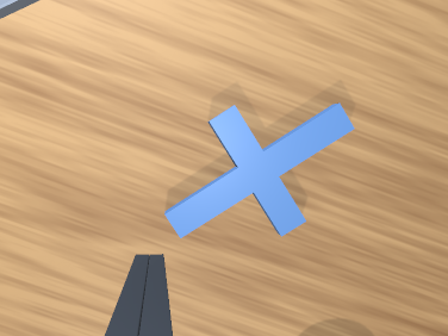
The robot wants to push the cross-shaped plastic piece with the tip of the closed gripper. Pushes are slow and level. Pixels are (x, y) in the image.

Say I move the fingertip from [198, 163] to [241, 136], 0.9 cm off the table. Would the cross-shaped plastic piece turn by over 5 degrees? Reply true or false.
true
